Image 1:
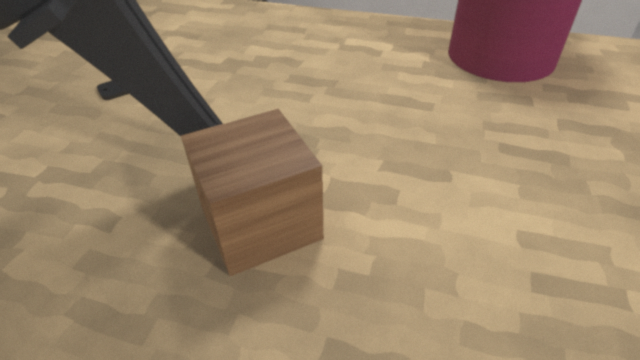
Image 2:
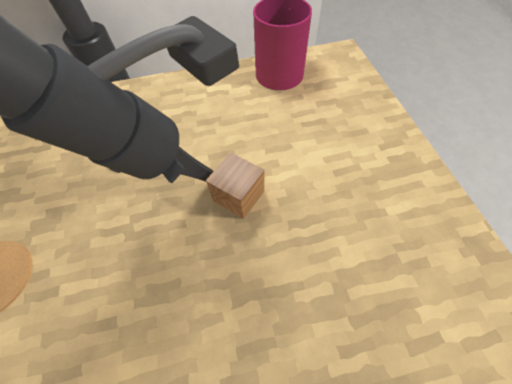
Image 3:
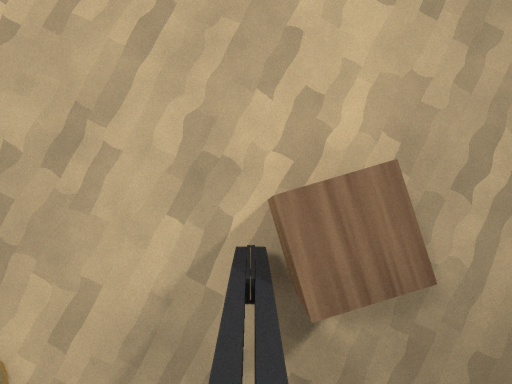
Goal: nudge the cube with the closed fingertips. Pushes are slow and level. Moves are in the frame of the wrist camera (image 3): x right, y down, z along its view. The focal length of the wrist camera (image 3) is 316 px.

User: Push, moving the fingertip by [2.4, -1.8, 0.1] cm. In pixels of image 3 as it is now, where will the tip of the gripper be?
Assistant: [295, 223]

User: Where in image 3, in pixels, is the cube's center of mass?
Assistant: [337, 234]

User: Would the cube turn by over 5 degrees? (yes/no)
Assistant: yes
